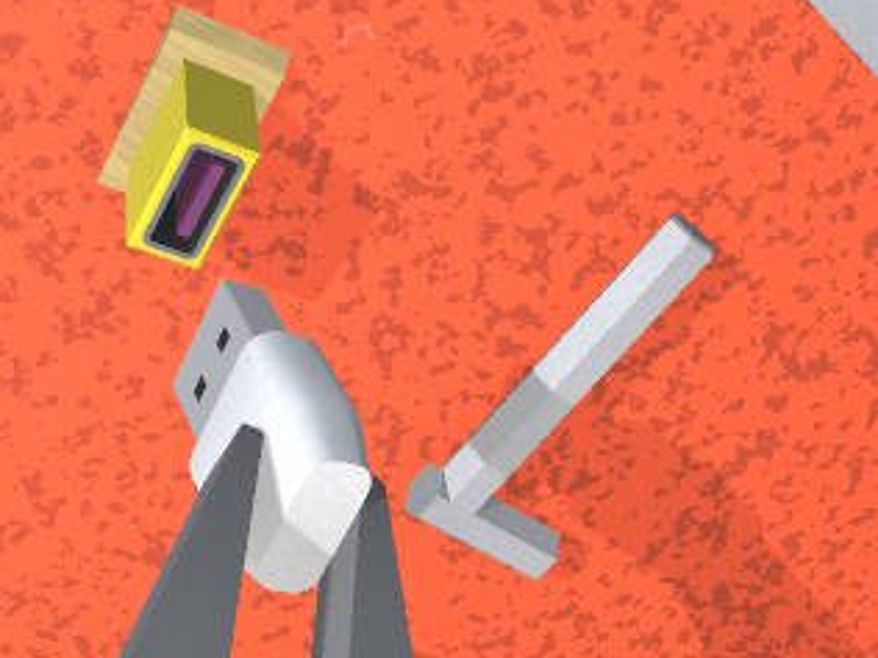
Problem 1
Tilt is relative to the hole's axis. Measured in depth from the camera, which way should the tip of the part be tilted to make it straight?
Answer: Toward the camera
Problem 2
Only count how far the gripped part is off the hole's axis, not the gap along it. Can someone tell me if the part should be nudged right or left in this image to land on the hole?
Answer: It should be nudged left.
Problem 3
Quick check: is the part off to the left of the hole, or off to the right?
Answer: It's off to the right.
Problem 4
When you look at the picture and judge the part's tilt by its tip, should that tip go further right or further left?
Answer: The tip should go further right.
